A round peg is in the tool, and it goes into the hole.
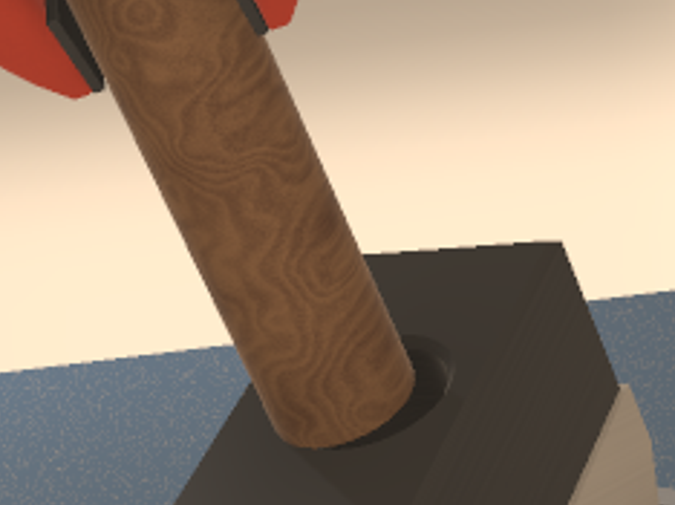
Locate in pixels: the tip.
(343, 398)
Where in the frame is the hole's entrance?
(370, 390)
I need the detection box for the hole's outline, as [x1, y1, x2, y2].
[297, 341, 444, 442]
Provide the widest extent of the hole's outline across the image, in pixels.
157
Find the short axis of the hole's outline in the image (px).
85
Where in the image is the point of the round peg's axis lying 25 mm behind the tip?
(298, 301)
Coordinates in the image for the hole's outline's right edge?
(441, 357)
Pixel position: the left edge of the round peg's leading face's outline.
(275, 429)
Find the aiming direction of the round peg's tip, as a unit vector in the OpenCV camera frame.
[0.38, 0.81, 0.44]
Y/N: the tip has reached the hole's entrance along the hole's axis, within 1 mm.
Yes
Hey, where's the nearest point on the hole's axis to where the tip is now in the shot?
(370, 390)
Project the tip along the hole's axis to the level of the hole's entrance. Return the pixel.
(344, 398)
